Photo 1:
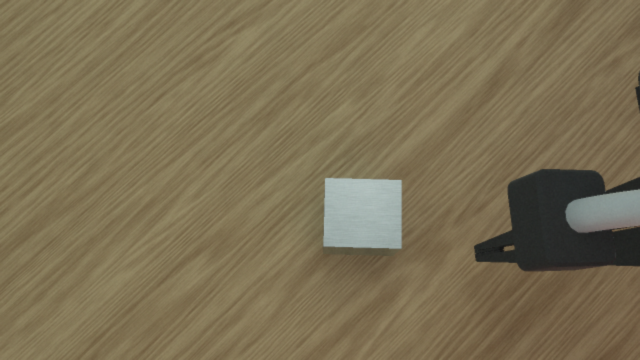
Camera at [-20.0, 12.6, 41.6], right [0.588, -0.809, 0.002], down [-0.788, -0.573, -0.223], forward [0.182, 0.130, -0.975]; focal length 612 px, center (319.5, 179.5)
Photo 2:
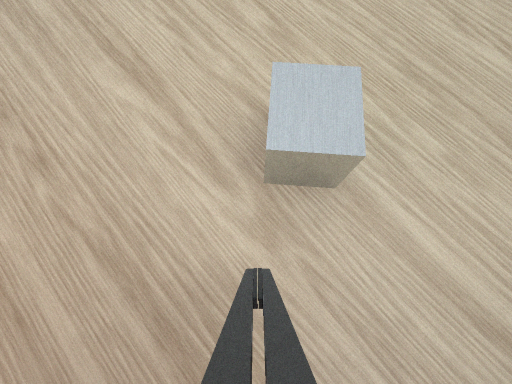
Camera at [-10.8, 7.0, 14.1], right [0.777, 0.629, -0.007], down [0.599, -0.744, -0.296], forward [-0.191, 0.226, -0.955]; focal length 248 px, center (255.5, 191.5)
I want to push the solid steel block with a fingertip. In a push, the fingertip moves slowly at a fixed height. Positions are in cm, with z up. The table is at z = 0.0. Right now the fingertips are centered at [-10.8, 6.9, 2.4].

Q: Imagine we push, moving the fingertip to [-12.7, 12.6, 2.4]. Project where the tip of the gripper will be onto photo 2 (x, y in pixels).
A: [298, 158]

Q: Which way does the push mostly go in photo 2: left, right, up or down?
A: up

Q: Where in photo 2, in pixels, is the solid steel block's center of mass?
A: [306, 131]

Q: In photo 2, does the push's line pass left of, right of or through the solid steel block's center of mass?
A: Through it

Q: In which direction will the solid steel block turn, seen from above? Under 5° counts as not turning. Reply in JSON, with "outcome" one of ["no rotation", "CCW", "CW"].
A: {"outcome": "no rotation"}
